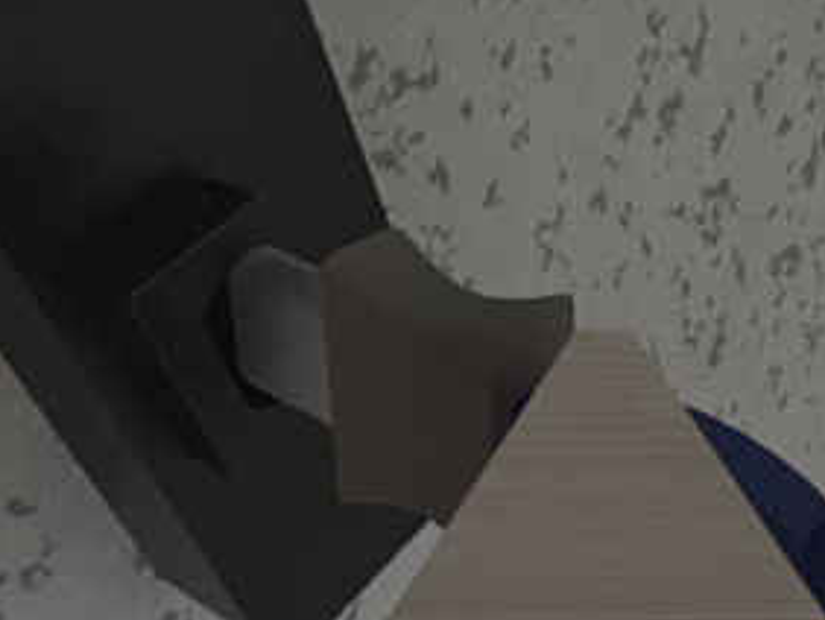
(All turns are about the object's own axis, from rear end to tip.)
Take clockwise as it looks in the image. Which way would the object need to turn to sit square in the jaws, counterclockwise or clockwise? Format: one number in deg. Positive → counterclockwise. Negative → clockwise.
1.5
